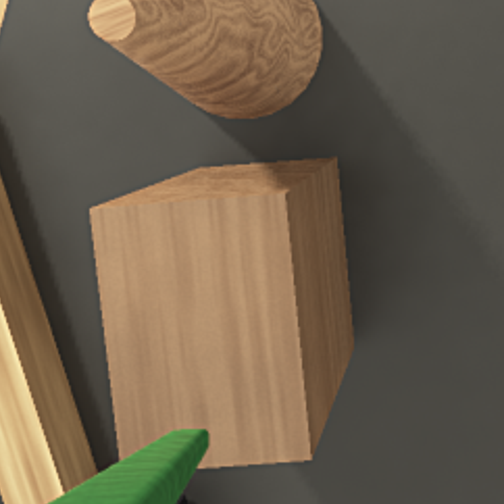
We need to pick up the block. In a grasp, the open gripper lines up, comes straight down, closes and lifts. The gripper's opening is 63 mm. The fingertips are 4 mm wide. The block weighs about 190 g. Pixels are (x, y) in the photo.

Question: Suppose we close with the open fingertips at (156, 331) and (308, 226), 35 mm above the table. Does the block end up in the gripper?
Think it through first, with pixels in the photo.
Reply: Way in: a finger hits the block at (283, 253).
Answer: No.
